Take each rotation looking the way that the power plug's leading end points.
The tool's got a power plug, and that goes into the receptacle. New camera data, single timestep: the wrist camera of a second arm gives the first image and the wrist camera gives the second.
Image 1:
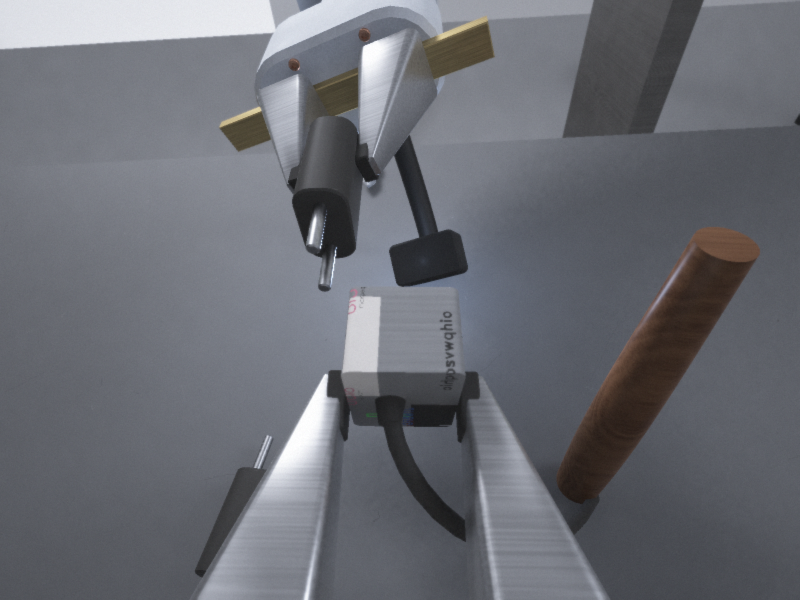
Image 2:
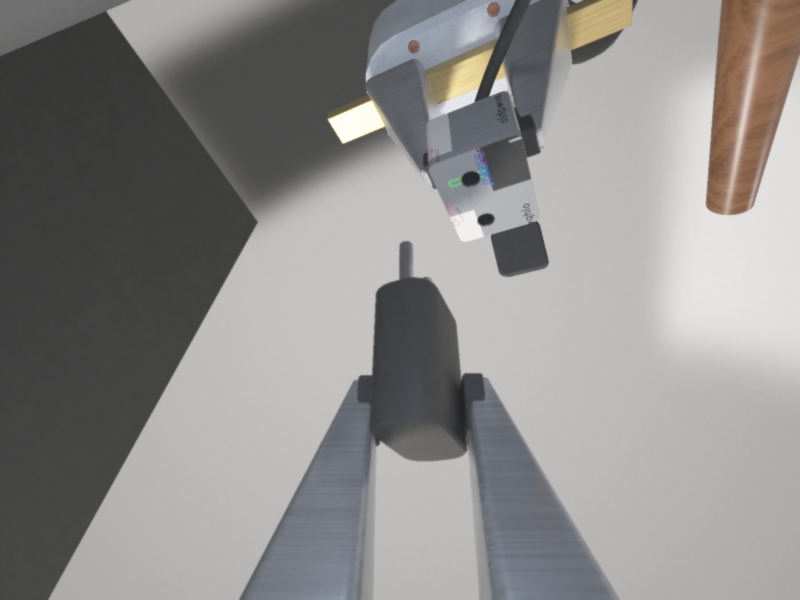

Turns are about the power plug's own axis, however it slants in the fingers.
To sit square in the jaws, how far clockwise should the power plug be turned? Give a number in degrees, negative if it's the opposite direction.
19
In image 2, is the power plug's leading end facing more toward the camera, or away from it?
Away
